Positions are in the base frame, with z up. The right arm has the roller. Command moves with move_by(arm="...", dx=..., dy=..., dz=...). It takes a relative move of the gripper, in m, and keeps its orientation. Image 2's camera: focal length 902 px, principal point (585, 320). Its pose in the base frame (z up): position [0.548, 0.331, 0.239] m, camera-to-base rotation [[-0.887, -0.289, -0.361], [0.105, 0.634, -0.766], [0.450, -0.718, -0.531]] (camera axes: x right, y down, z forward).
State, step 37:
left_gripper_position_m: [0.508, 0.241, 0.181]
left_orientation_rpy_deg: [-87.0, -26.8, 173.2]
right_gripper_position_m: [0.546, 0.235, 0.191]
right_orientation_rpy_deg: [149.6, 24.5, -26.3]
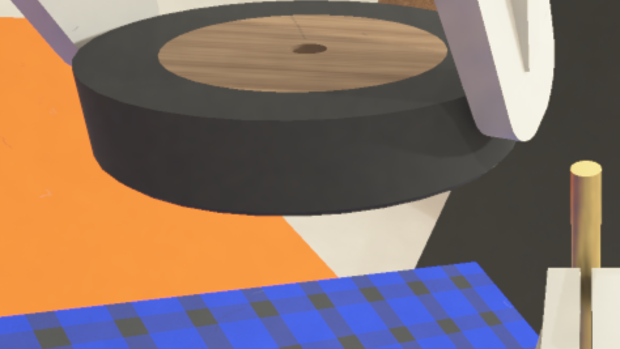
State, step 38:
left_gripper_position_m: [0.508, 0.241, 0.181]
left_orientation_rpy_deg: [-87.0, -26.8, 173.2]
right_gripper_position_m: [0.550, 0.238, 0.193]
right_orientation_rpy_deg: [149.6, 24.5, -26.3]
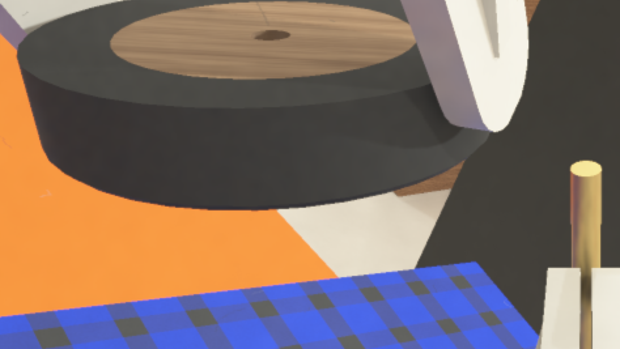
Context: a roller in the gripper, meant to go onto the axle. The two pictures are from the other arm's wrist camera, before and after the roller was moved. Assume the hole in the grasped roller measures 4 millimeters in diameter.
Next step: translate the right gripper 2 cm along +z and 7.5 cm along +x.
move_by(arm="right", dx=0.075, dy=0.000, dz=0.020)

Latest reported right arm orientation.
[149.6, 24.5, -26.3]

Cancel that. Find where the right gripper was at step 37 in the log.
[0.546, 0.235, 0.191]
